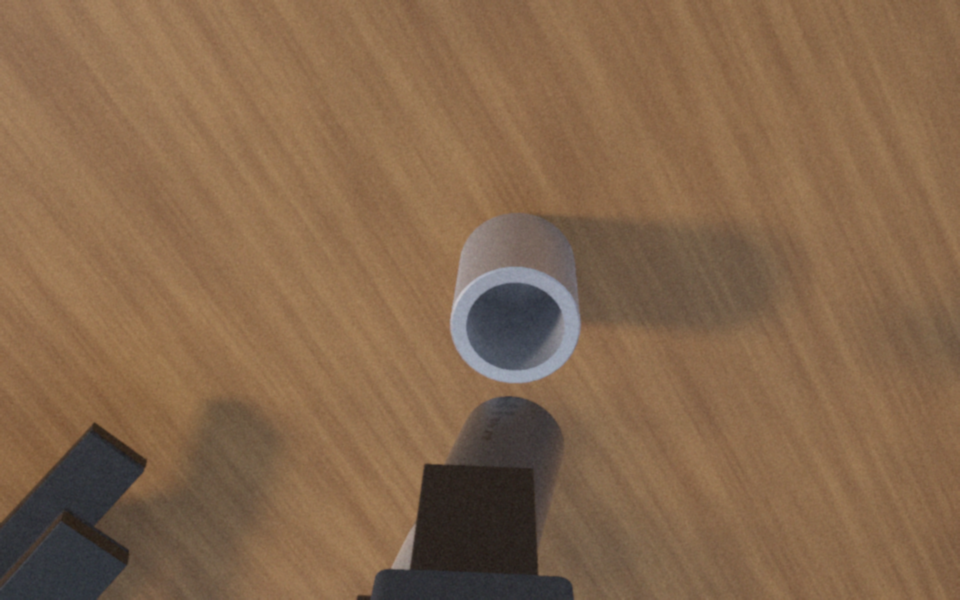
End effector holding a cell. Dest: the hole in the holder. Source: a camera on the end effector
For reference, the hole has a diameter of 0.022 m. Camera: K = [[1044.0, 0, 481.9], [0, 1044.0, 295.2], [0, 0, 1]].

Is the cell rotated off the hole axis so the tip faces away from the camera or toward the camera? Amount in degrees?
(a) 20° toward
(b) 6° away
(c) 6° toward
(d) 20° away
b
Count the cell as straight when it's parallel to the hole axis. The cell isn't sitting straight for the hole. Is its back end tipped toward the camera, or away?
Toward
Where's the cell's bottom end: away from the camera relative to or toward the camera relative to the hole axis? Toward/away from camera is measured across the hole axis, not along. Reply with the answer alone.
away
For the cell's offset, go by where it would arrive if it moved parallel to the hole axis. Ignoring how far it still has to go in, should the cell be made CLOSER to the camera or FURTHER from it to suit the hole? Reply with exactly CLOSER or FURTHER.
CLOSER
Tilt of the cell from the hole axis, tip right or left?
right
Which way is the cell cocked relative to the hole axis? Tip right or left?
right
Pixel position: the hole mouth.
[515, 327]
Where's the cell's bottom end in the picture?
[512, 443]
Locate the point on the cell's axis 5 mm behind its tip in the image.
[508, 454]
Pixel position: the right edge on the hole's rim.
[564, 328]
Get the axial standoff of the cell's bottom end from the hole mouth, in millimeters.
30.4 mm
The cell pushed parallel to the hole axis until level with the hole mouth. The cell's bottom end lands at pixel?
[514, 369]
